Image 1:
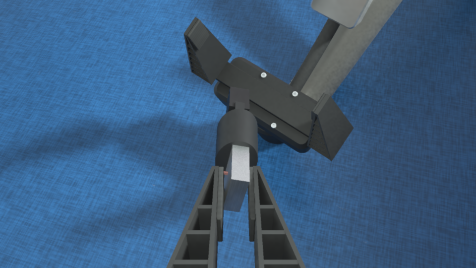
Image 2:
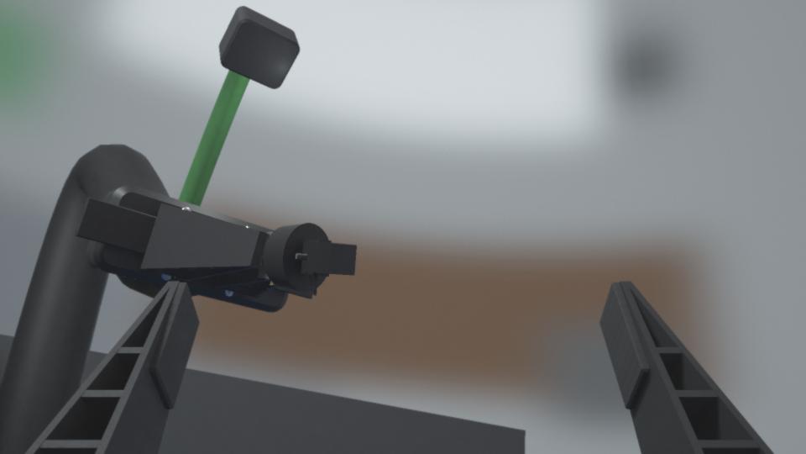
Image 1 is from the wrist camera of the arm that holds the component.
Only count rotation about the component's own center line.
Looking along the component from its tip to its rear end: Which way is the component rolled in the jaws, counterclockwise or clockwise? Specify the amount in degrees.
counterclockwise, 11°
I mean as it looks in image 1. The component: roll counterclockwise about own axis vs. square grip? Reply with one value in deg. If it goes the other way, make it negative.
-11
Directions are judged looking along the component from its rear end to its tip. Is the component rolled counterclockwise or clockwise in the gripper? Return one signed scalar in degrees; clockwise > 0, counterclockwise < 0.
11
